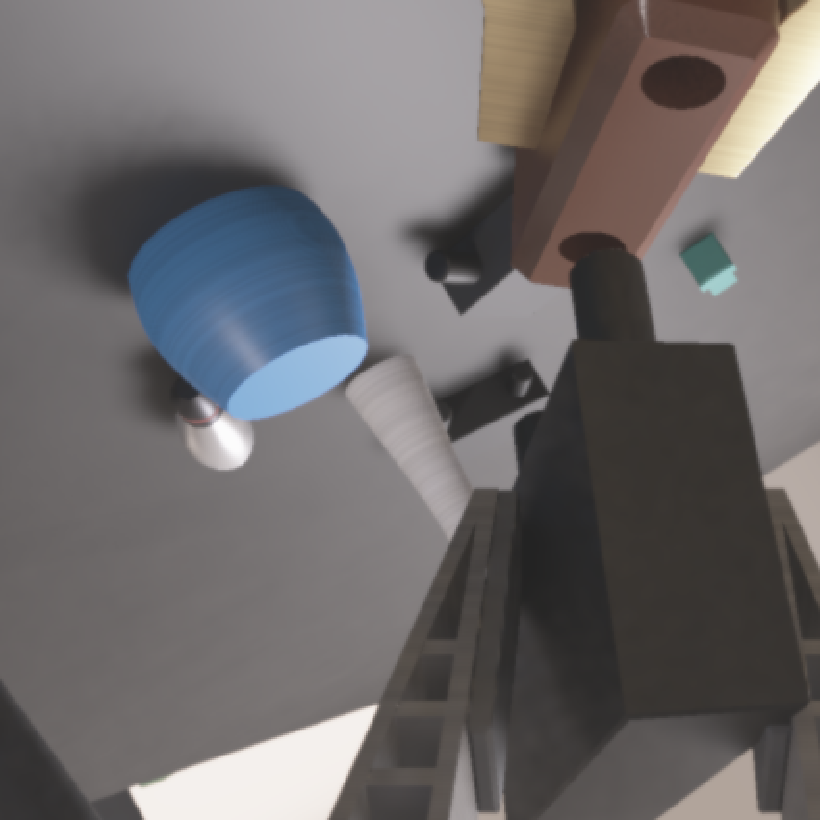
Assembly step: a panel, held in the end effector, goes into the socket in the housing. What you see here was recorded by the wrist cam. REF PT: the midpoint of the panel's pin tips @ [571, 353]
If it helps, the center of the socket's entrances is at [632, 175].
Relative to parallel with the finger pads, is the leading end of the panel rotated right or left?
left
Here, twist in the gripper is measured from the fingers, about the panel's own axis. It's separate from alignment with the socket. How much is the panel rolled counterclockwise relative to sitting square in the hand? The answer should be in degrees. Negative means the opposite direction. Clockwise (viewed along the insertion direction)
-15.4
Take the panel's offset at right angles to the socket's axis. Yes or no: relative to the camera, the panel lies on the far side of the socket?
Yes
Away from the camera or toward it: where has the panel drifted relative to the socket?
Away from it
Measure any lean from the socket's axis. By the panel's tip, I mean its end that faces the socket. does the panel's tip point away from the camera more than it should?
yes
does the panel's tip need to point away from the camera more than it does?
no
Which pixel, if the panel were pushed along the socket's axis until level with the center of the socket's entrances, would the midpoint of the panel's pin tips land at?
[572, 251]
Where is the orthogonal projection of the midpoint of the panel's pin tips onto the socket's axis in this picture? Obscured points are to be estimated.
[632, 287]
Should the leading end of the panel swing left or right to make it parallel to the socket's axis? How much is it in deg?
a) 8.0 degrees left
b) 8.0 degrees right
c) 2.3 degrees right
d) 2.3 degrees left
b
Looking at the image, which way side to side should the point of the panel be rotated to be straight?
Right
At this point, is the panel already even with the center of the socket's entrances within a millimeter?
no
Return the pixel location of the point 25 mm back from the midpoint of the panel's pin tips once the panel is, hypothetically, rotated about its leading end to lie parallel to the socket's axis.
[567, 555]
